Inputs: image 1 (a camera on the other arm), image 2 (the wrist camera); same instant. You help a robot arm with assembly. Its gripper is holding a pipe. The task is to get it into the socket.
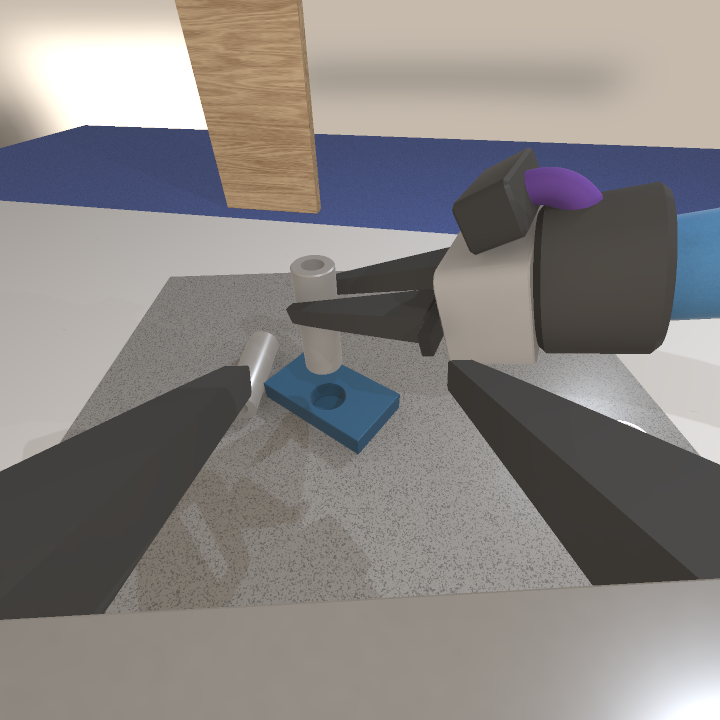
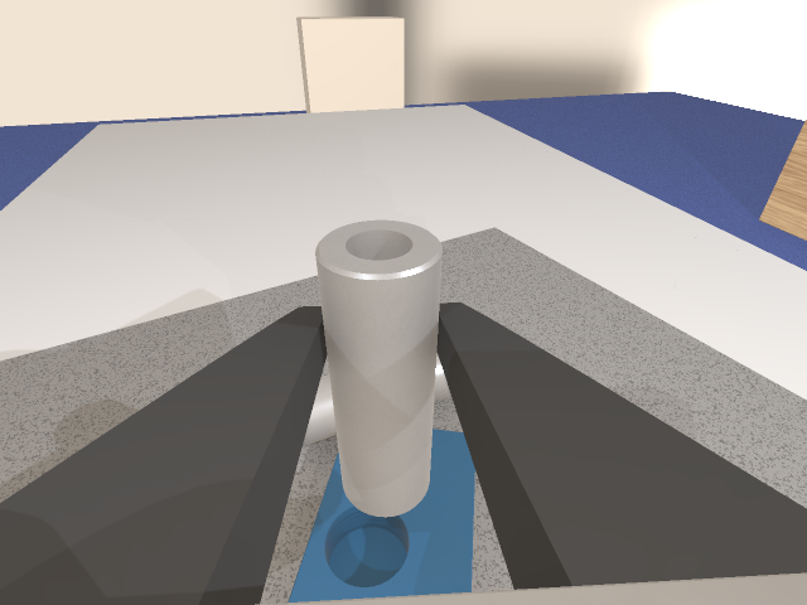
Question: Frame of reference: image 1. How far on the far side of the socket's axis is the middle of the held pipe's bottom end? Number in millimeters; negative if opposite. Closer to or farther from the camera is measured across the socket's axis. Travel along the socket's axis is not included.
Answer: 8.6
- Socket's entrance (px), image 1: [328, 396]
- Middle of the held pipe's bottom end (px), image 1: [324, 361]
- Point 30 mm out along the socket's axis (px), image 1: [324, 368]
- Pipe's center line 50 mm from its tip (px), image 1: [317, 307]
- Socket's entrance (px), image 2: [367, 542]
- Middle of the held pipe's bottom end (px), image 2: [386, 475]
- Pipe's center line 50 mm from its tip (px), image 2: [382, 354]
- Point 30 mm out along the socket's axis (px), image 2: [363, 489]
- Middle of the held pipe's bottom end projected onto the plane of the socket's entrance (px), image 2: [387, 527]
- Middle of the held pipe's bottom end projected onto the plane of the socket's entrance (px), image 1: [327, 388]
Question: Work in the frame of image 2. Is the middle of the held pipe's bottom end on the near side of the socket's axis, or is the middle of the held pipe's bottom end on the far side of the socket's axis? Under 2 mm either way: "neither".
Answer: Far side
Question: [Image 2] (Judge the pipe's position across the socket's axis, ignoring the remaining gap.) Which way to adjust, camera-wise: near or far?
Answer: Near.
